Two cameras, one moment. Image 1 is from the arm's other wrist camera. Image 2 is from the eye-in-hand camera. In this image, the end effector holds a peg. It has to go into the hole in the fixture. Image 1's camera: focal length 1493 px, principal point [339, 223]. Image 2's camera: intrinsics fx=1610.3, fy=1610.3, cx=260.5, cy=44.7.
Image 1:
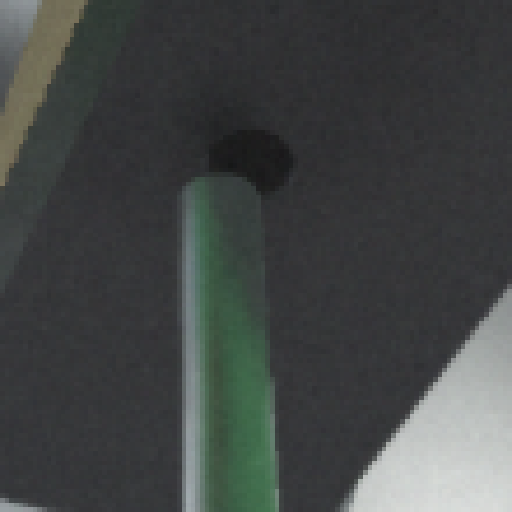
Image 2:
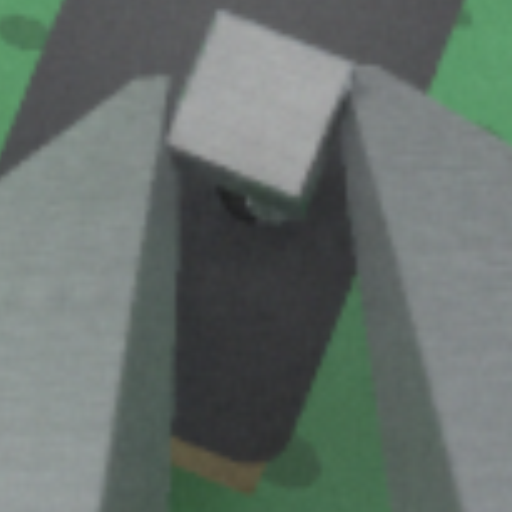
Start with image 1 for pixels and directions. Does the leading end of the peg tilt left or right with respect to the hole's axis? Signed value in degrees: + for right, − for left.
-1

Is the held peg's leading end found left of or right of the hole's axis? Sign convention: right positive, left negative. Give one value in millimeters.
-3.1

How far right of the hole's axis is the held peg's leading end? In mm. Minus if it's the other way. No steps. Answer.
-3.1

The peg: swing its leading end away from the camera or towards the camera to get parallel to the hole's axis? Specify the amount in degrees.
9° away

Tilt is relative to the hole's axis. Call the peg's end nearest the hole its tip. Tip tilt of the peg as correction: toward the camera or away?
As correction, the tip should be tilted 9° away from the camera.

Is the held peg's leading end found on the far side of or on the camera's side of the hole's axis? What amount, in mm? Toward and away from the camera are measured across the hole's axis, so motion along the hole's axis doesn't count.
0.4 mm to the camera's side

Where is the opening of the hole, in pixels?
[250, 167]

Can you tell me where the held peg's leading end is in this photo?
[219, 201]

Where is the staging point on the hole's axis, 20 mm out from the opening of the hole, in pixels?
[255, 308]

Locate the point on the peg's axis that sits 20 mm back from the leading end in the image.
[226, 374]

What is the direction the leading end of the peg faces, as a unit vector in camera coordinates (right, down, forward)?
[-0.08, -0.77, 0.64]

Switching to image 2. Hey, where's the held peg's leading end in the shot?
[275, 192]

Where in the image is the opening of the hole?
[251, 189]

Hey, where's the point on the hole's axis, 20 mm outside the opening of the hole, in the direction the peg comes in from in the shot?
[249, 194]

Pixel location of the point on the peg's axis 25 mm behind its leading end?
[269, 163]

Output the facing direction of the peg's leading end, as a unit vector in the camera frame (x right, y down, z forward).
[0.03, 0.22, 0.98]

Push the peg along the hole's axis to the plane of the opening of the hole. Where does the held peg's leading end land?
[274, 191]

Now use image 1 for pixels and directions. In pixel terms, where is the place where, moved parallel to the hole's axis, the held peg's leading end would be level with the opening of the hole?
[218, 165]

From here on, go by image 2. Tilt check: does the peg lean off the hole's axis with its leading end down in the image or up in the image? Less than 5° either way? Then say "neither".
Down

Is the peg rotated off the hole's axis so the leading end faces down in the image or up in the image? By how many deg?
9° down
